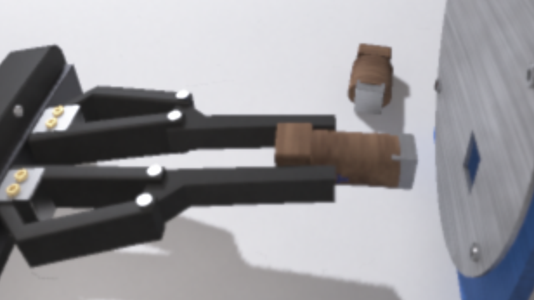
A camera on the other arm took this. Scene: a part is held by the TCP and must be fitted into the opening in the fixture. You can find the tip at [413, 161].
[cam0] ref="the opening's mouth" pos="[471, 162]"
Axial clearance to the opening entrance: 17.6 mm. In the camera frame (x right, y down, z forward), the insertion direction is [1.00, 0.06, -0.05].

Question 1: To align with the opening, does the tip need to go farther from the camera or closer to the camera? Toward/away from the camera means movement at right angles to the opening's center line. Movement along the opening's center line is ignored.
closer
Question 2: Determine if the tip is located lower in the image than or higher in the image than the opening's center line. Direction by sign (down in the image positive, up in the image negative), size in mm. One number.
+2
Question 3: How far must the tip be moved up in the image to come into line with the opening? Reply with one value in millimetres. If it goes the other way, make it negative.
+2
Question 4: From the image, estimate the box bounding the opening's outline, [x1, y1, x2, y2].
[462, 128, 480, 196]
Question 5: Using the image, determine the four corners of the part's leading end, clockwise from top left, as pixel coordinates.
[414, 135], [418, 159], [412, 188], [409, 163]
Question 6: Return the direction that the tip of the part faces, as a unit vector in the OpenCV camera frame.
[1.00, 0.05, -0.05]
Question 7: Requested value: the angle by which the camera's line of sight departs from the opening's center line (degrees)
75
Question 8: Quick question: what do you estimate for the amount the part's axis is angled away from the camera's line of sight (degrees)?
80
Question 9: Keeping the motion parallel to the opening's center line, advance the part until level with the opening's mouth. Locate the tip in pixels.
[459, 165]
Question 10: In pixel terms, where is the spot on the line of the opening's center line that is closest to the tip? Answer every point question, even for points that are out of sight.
[421, 158]
